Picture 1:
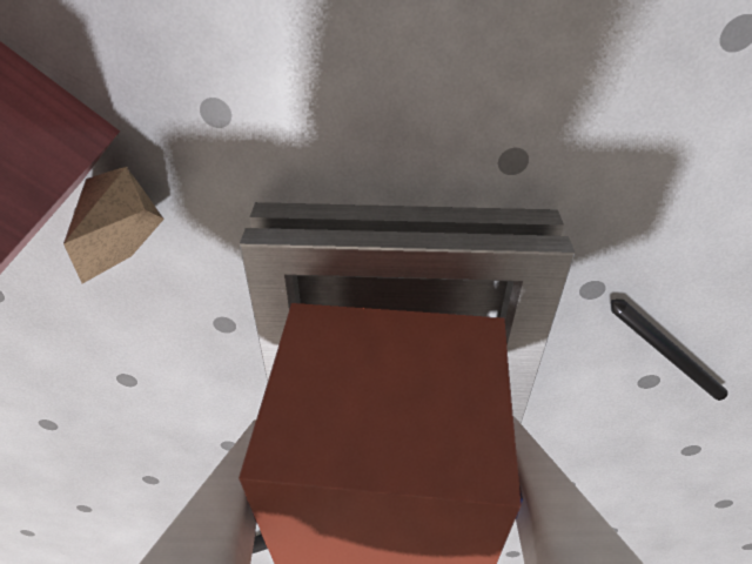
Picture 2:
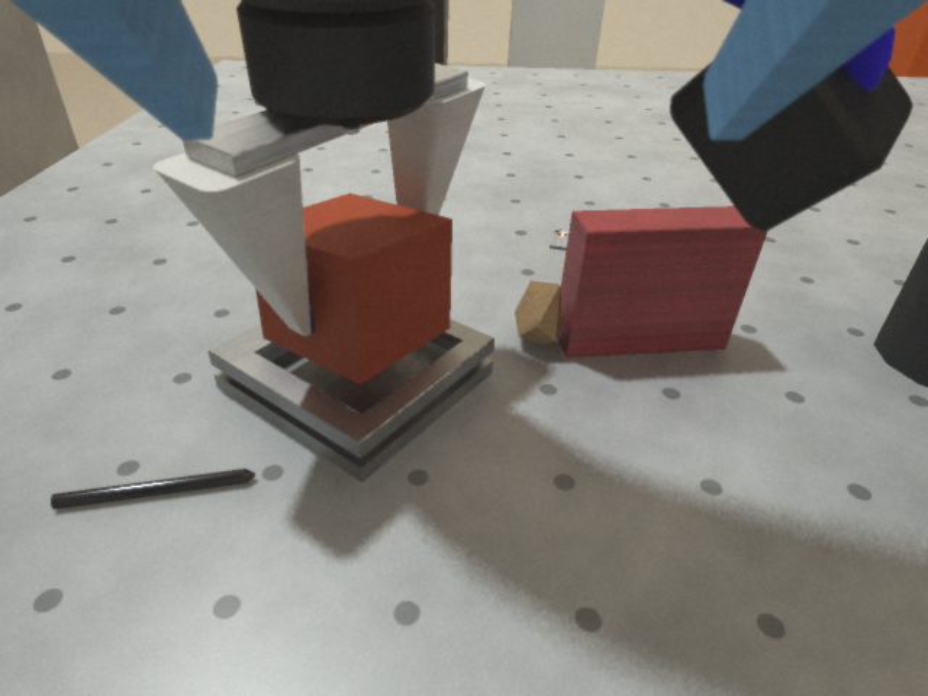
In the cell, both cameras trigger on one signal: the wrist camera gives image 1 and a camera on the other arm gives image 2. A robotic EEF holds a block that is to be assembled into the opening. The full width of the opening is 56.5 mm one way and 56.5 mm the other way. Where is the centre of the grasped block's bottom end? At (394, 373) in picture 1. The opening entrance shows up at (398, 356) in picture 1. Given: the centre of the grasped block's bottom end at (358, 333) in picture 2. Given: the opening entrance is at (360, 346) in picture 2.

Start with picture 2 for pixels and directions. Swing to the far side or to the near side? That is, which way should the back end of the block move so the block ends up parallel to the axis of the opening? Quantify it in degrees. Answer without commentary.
near side, 5°

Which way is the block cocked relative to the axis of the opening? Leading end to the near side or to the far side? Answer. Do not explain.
near side

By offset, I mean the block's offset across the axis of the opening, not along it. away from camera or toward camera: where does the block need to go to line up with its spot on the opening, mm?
toward camera, 2 mm

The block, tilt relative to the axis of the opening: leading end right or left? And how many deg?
left, 1°

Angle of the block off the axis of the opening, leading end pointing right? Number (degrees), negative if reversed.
-1
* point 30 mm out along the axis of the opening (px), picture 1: (398, 450)
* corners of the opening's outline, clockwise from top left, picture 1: (291, 279), (515, 285), (484, 417), (308, 412)
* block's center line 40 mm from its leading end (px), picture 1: (380, 516)
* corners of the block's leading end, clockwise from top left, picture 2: (263, 338), (357, 294), (450, 328), (360, 384)
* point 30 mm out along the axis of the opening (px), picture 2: (355, 281)
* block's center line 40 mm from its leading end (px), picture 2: (352, 238)
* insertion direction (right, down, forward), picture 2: [-0.02, 0.80, 0.59]
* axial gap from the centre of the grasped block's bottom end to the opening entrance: 5 mm
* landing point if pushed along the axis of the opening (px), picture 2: (359, 343)
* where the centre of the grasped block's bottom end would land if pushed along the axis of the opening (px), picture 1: (394, 360)

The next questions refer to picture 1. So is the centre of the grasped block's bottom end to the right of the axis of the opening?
no

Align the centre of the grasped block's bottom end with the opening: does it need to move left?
no
